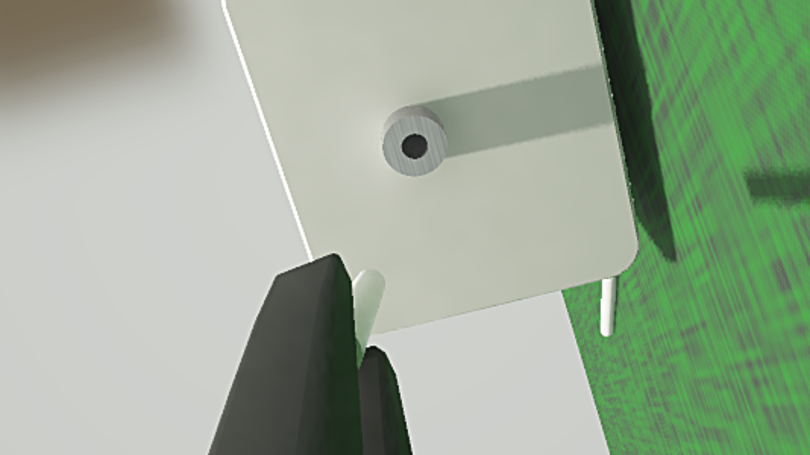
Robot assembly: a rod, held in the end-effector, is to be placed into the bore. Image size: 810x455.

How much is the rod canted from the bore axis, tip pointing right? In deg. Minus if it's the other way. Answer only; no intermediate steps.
+1.3

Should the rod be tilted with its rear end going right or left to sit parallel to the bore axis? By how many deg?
1.3° right

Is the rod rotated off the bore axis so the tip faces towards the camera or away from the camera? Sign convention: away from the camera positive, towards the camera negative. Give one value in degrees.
+23.3

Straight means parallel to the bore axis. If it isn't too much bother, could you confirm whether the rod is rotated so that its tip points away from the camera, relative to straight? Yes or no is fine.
Yes

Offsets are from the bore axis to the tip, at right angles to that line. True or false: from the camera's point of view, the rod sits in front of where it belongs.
False

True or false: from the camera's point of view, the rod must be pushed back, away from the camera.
False

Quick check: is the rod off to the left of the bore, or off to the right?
It's off to the left.

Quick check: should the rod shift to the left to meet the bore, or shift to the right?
It should shift to the right.

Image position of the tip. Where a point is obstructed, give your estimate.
(370, 283)

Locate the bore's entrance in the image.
(414, 146)

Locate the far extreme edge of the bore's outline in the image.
(415, 159)

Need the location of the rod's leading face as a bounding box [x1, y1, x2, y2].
[359, 272, 382, 295]

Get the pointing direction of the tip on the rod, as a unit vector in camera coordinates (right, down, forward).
[0.09, 0.04, 1.00]

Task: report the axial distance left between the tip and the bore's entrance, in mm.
60

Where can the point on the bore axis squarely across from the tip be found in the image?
(432, 256)

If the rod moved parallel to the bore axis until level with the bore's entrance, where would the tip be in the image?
(368, 168)
